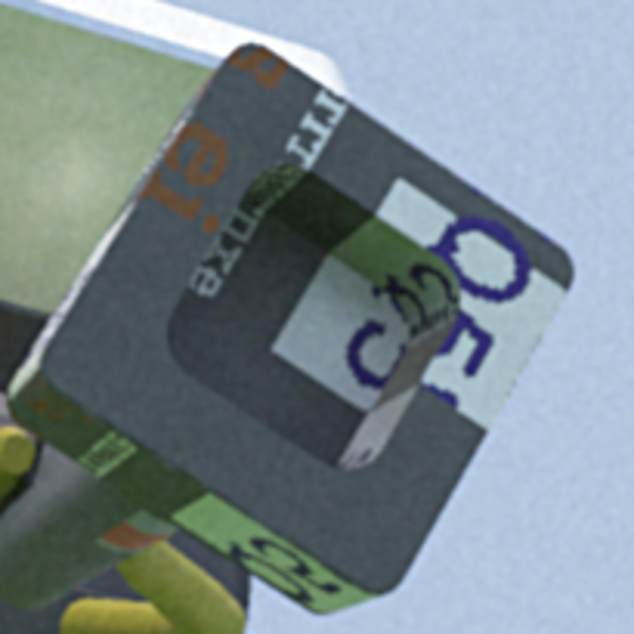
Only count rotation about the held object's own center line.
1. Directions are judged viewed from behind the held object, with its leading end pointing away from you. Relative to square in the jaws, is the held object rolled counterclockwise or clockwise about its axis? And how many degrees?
15.5° counterclockwise
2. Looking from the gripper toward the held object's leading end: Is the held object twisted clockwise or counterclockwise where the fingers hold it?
counterclockwise
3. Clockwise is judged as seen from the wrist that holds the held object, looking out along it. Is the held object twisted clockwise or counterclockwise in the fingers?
counterclockwise
